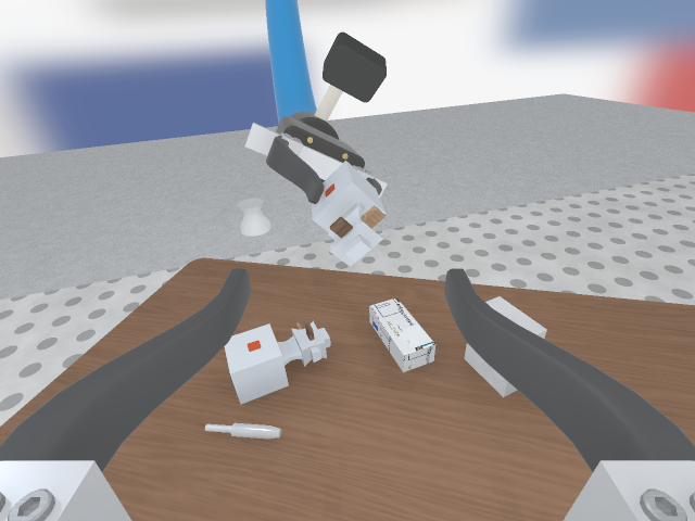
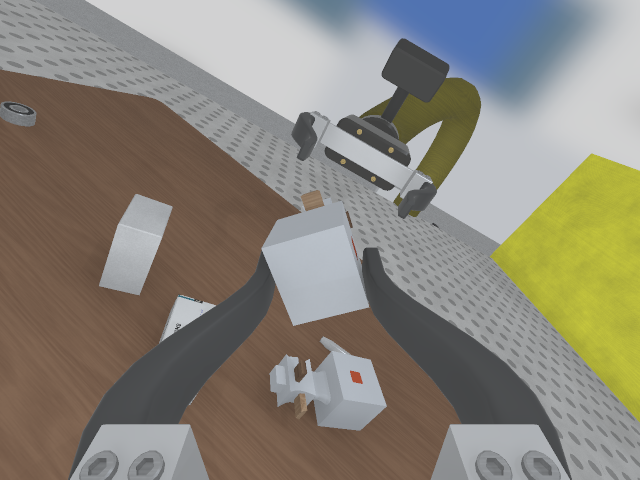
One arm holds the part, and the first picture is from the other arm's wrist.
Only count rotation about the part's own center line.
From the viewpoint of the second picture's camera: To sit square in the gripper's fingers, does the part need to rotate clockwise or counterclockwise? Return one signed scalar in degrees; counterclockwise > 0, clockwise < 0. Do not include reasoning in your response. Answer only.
-18
